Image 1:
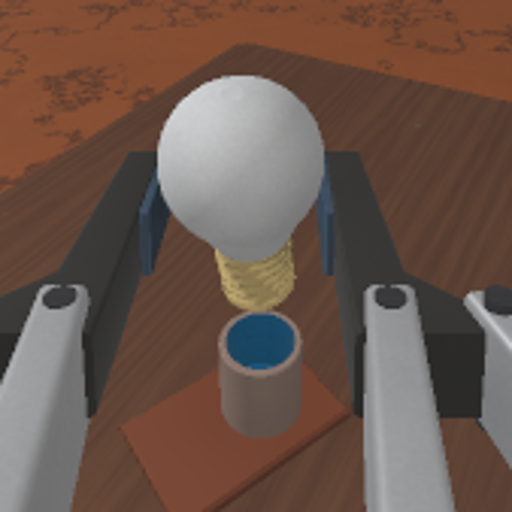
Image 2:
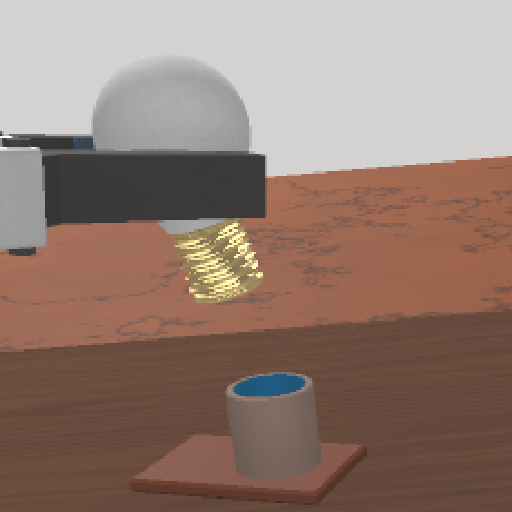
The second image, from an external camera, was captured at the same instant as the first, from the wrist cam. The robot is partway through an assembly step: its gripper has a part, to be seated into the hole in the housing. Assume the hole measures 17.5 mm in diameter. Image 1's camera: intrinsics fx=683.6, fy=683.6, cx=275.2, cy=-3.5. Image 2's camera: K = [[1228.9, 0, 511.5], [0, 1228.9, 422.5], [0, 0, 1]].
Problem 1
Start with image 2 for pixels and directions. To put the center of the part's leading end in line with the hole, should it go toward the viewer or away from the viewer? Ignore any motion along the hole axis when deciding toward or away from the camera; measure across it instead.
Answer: away
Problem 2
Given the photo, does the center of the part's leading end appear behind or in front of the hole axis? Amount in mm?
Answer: in front, 3 mm
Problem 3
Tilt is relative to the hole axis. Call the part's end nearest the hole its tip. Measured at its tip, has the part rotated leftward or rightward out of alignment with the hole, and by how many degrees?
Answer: Rightward, 12°
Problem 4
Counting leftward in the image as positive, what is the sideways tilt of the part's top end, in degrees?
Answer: 12°
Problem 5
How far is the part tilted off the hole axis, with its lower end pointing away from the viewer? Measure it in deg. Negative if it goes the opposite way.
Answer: 1
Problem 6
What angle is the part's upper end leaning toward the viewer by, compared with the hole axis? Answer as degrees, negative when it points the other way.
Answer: 1
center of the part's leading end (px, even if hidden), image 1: [258, 280]
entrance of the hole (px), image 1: [260, 340]
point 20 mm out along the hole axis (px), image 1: [259, 275]
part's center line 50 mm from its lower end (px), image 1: [234, 109]
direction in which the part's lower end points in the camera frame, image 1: [0.08, 0.86, 0.50]
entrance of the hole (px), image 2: [269, 385]
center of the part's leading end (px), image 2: [229, 290]
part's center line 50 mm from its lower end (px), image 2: [151, 73]
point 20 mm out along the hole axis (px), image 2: [259, 305]
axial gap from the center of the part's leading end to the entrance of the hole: 25 mm
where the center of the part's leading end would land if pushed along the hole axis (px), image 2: [242, 392]
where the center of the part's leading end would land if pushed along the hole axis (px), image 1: [259, 363]
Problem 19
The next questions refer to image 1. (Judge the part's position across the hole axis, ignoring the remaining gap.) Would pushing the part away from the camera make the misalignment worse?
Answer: No
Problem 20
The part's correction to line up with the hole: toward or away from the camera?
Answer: Away
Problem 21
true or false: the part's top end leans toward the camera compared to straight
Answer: true
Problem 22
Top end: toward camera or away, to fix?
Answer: away
